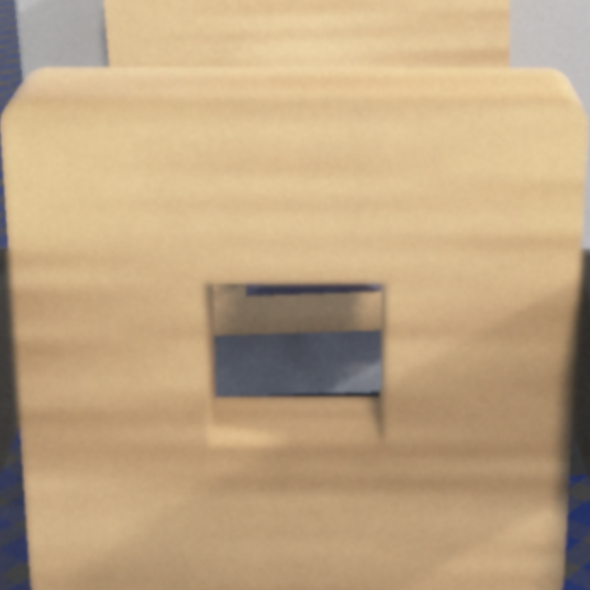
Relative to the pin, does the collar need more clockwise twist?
No.
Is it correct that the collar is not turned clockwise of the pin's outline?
No
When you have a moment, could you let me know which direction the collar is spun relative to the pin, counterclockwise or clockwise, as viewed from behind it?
Clockwise
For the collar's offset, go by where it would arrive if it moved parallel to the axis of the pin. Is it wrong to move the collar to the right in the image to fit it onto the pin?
No
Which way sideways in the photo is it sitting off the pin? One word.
left
